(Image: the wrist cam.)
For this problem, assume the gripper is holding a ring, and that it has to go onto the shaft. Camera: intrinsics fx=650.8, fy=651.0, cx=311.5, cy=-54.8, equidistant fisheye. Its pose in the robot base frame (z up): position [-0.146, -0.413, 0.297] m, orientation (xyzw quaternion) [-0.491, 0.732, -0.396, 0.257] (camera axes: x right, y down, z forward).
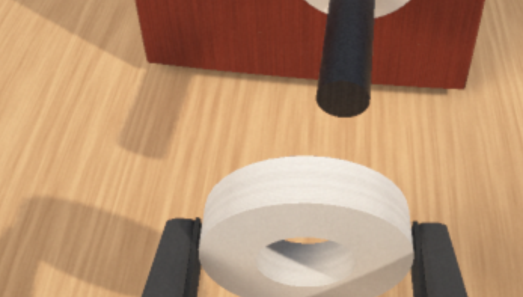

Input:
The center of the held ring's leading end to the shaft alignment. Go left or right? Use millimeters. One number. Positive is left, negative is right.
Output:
-4.3
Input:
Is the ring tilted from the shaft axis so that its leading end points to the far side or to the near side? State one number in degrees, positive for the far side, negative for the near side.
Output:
2
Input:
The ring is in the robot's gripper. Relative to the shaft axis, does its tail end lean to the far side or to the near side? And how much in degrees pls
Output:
Near side, 2°
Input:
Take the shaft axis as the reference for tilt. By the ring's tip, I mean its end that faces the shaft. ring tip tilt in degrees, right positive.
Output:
-5
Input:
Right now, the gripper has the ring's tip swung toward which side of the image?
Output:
Left
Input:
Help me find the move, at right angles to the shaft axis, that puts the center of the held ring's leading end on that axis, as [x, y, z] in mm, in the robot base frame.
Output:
[-2.2, -3.9, 3.2]
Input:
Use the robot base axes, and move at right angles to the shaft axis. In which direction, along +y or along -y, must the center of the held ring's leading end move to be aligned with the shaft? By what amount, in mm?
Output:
-y, 3.9 mm
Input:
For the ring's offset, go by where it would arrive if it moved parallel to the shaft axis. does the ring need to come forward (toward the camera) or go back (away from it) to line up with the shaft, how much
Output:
forward, 3.4 mm
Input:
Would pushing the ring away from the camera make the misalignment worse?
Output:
Yes
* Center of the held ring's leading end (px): (306, 218)
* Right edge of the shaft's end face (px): (370, 102)
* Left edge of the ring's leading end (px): (205, 212)
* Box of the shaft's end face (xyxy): [315, 80, 370, 117]
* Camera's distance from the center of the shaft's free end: 13.8 cm
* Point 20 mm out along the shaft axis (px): (335, 175)
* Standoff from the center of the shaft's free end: 28.2 mm
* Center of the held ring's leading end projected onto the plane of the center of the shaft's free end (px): (321, 108)
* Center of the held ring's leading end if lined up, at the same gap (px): (331, 211)
